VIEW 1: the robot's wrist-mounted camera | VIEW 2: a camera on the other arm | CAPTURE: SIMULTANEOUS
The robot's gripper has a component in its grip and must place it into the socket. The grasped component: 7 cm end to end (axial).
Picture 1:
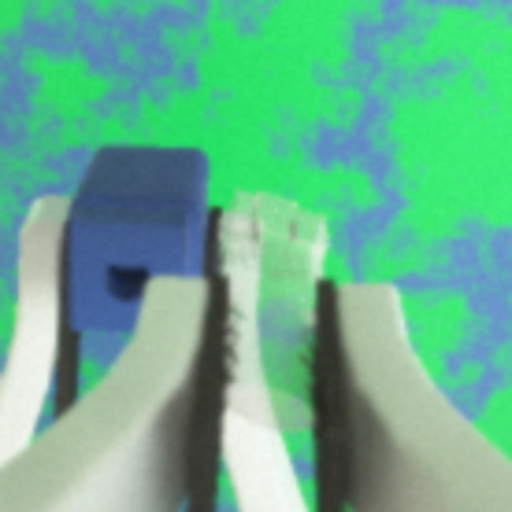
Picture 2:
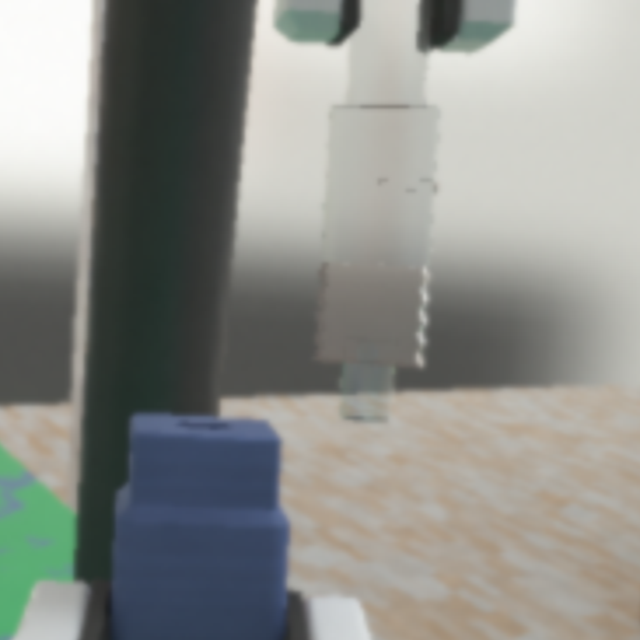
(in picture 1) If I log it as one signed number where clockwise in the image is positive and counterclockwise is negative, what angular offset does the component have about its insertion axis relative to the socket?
16°

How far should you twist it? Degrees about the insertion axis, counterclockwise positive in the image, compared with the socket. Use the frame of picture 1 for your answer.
+16

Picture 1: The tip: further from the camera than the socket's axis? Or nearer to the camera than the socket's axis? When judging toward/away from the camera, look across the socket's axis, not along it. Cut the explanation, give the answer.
Nearer

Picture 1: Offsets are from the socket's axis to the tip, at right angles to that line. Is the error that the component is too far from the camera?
No

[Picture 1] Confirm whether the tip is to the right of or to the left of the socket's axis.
Right

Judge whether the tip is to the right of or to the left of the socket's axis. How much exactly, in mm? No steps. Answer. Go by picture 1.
Right, 20.1 mm
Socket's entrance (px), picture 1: (127, 279)
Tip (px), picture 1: (274, 207)
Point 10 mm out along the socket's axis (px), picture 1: (119, 303)
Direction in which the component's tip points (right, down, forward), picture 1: [0.01, -0.21, 0.98]
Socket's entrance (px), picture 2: (204, 425)
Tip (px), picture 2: (365, 418)
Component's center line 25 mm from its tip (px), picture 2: (377, 228)
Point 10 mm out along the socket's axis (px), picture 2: (208, 343)
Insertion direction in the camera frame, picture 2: [-0.05, 0.99, 0.10]
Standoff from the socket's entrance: 0.2 mm
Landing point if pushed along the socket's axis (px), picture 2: (365, 419)
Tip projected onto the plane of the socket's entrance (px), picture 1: (274, 207)
